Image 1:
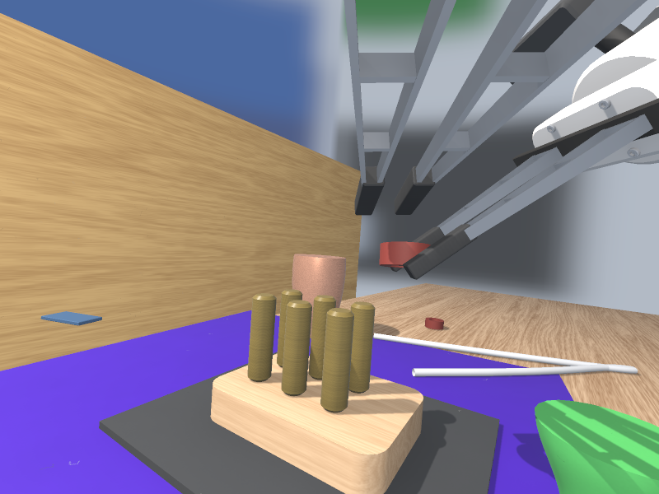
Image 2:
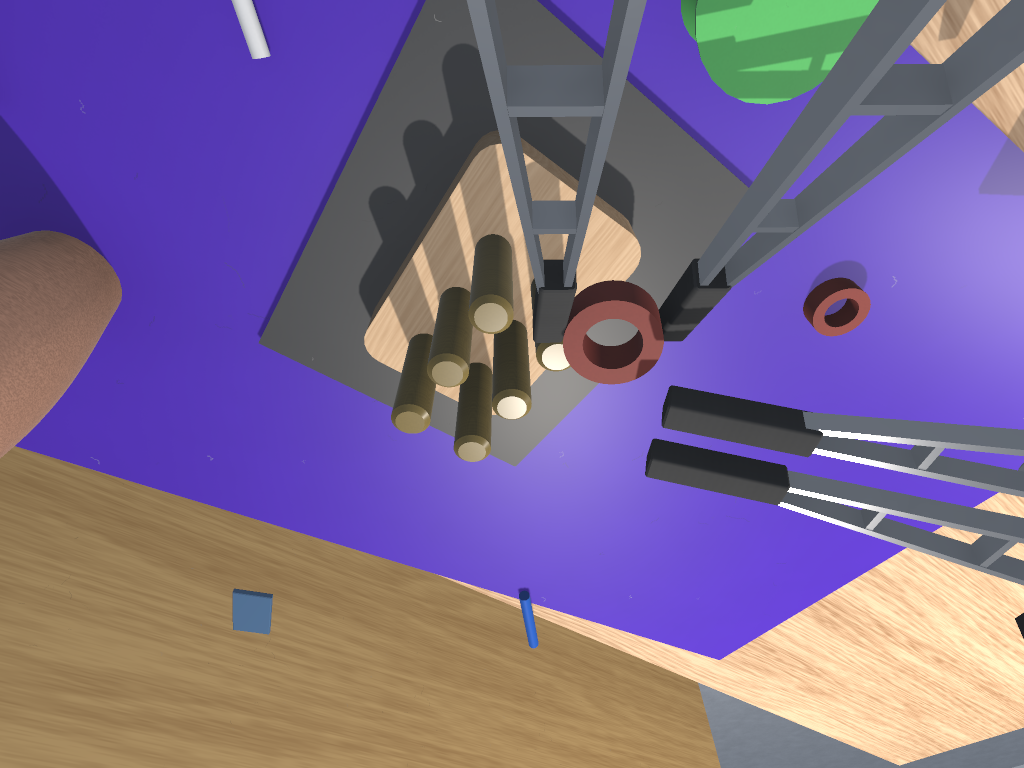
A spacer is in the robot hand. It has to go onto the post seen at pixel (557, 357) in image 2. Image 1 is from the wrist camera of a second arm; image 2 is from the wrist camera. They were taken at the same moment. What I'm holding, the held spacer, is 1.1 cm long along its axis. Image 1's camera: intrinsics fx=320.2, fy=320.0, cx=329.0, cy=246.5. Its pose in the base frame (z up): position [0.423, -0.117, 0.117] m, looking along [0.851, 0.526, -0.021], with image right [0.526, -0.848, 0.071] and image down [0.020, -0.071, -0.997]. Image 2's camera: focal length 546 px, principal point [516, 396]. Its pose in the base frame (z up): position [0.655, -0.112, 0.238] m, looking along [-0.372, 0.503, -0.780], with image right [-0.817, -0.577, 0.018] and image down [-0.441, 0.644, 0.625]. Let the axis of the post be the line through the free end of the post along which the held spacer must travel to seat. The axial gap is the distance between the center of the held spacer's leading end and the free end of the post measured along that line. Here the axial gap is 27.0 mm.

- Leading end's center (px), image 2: [611, 322]
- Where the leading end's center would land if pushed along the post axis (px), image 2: [598, 278]
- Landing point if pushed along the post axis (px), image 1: [400, 318]
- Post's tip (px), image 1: [340, 310]
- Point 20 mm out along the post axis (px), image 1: [343, 274]
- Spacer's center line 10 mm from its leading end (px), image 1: [405, 247]

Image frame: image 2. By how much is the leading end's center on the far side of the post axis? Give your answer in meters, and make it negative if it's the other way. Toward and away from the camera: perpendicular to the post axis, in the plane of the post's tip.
-0.0267

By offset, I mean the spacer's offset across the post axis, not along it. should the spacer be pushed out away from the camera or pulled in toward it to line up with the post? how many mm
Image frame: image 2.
pushed out away from the camera, 26.7 mm
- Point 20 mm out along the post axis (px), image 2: [562, 392]
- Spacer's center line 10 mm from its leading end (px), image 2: [612, 341]
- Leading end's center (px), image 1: [404, 266]

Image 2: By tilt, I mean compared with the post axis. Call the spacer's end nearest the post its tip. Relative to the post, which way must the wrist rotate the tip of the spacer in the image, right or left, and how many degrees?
Left, 7 degrees

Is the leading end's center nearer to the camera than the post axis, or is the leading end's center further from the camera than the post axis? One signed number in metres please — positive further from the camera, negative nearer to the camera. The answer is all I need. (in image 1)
-0.0053
